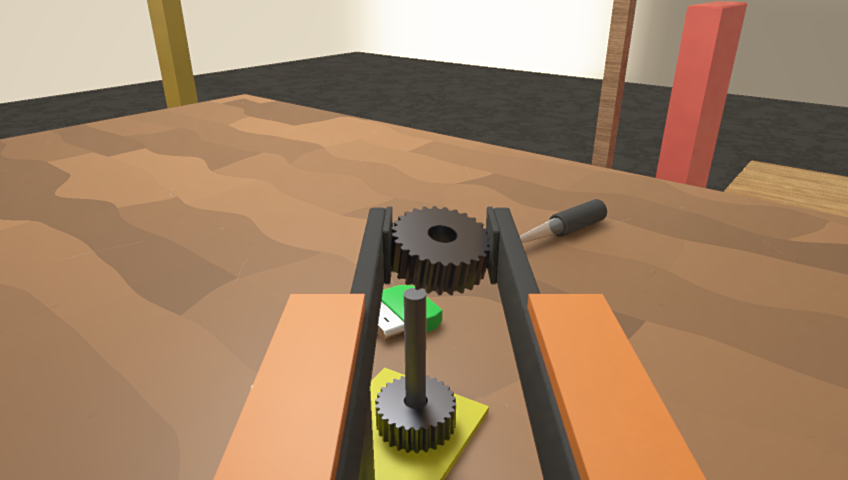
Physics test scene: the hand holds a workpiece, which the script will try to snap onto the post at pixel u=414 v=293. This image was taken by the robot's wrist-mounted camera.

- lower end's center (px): (437, 262)
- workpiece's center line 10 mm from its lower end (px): (442, 235)
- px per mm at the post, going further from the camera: 1.6
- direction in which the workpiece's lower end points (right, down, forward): [-0.12, 0.81, 0.58]

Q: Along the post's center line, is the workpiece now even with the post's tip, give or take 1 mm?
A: no
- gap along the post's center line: 16.1 mm
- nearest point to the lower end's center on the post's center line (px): (414, 248)
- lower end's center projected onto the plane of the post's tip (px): (436, 309)

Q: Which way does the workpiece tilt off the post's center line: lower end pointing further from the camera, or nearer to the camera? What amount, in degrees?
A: further, 10.1 deg

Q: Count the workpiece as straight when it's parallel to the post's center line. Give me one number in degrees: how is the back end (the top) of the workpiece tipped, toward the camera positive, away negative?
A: +10.1°

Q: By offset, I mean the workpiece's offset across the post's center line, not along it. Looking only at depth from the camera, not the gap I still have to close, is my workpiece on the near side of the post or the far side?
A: It's on the near side.

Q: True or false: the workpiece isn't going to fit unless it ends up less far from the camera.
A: False

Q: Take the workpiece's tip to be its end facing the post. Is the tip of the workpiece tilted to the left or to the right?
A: The tip is tilted to the left.

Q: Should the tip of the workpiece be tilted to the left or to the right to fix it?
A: The tip should be tilted to the right.

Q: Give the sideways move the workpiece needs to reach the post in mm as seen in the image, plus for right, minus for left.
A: -6.9 mm

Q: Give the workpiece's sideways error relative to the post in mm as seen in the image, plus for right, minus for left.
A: +6.9 mm
